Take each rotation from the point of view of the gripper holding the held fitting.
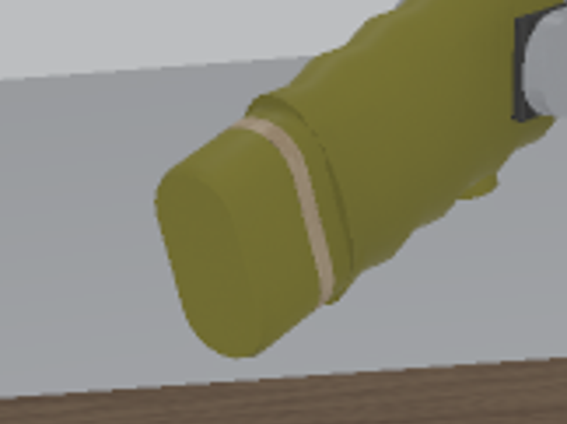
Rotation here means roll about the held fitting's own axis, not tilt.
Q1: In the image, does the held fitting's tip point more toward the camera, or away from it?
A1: toward
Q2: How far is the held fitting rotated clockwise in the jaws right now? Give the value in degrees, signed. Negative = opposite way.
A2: +7
